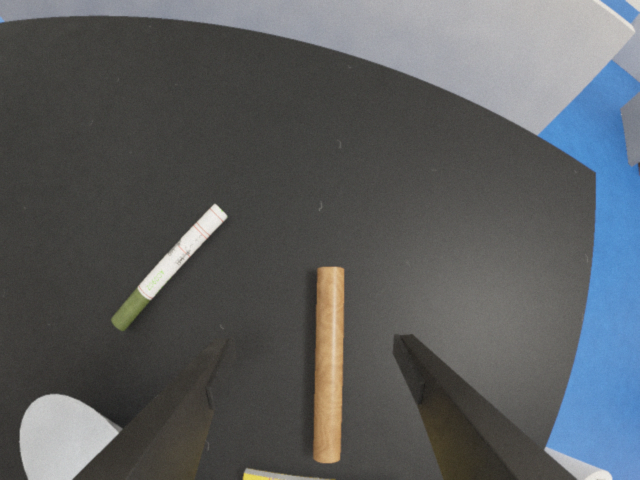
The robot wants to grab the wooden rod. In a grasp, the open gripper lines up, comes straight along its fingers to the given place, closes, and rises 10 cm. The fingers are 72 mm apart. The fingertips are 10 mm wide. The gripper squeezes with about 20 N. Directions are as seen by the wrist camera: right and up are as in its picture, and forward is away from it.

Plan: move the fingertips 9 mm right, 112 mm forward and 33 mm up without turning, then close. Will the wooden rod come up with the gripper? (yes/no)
no

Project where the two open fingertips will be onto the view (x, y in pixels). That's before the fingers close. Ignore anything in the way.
(281, 260) and (373, 258)
